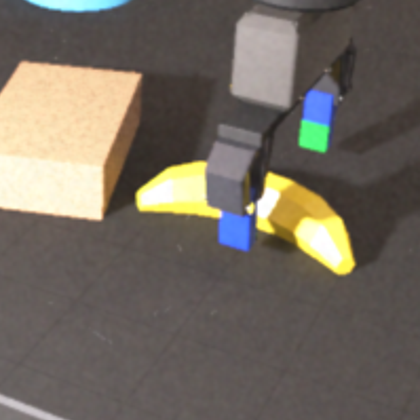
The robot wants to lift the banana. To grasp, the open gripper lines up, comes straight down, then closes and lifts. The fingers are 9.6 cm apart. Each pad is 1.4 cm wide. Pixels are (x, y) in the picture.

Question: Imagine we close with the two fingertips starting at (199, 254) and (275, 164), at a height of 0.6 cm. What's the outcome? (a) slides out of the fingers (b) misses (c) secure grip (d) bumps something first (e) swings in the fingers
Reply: c
